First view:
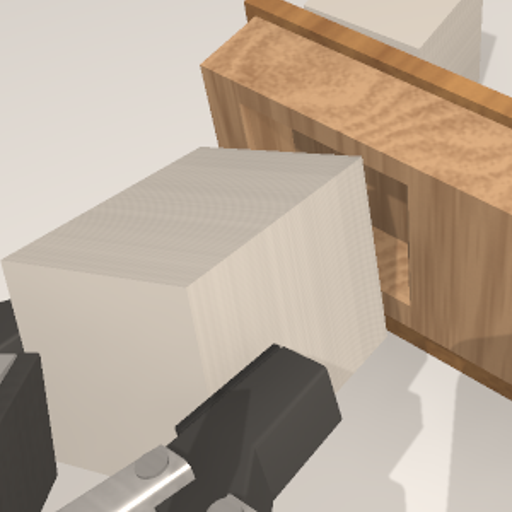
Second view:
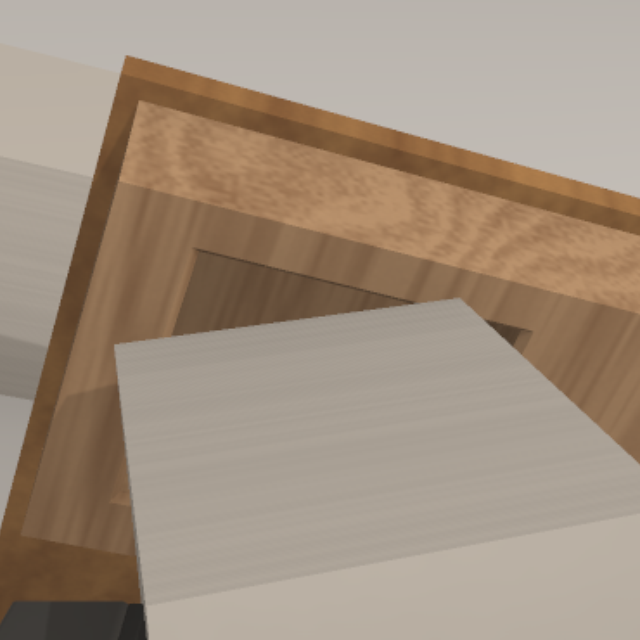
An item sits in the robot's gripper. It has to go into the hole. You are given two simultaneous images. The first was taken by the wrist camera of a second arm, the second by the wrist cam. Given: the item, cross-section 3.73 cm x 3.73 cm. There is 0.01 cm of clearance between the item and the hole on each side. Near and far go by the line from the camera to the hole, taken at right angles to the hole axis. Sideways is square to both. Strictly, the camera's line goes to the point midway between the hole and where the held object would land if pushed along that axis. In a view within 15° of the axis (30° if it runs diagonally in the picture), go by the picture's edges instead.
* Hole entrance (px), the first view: (327, 207)
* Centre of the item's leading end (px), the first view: (292, 239)
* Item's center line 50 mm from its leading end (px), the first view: (118, 378)
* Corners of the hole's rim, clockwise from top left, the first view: (243, 108), (403, 186), (406, 301), (266, 224)
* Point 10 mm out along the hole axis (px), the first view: (297, 241)
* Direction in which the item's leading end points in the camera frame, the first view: [0.45, -0.31, 0.84]
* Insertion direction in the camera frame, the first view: [0.55, -0.60, 0.57]
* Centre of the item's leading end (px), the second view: (304, 482)
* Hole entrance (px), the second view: (313, 419)
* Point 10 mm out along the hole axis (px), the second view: (314, 483)
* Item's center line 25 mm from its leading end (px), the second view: (356, 601)
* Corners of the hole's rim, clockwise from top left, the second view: (198, 256), (522, 335), (410, 555), (118, 498)
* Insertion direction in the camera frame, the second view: [-0.06, -0.53, 0.85]
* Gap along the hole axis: 10.3 mm
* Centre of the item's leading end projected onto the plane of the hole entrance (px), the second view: (305, 416)
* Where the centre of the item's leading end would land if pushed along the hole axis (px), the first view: (323, 205)

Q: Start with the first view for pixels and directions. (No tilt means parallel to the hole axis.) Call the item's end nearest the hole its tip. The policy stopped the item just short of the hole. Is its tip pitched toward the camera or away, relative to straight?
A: Its tip is pitched away from the camera.

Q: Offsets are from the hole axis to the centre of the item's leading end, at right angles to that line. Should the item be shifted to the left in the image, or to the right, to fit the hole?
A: It should be shifted to the right.

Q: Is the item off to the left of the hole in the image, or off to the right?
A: It's off to the left.

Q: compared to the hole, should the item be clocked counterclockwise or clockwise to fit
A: clockwise

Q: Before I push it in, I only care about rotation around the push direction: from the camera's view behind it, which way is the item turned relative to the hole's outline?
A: Counterclockwise

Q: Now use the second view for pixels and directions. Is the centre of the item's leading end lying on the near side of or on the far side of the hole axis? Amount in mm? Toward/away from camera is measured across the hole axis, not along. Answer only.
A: Near side, 0.5 mm

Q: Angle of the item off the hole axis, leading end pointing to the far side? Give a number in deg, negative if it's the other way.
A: 20.7

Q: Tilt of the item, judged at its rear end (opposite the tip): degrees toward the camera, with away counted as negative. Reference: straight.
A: 20.7°
